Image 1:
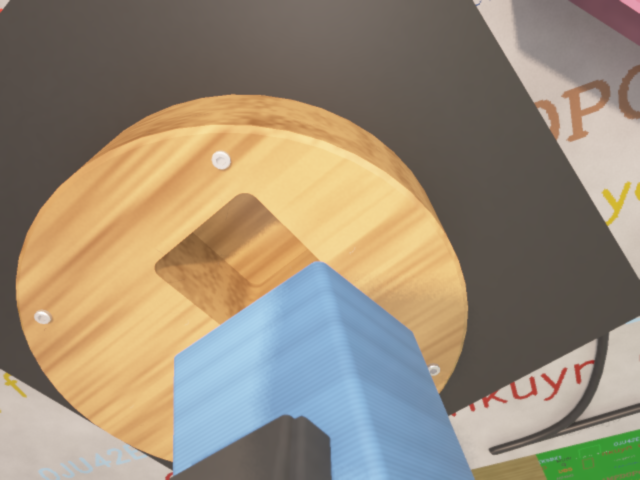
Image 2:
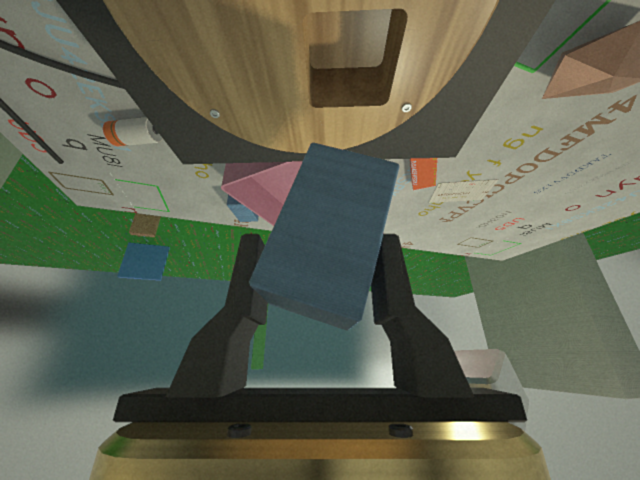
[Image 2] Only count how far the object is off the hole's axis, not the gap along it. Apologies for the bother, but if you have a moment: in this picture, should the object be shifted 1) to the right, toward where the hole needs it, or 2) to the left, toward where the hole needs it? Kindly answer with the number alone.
1
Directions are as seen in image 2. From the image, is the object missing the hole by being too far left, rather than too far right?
Yes
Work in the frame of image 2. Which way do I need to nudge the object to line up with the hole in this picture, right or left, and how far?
Right, 3.7 mm
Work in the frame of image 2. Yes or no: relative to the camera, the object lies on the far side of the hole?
Yes
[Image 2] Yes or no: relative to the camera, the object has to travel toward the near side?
Yes
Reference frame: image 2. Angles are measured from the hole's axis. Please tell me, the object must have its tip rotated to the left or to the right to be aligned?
To the left.
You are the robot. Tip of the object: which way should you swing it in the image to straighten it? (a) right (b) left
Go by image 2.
b
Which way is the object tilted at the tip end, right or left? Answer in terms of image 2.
Right
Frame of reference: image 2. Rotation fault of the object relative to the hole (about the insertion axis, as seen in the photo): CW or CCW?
CW
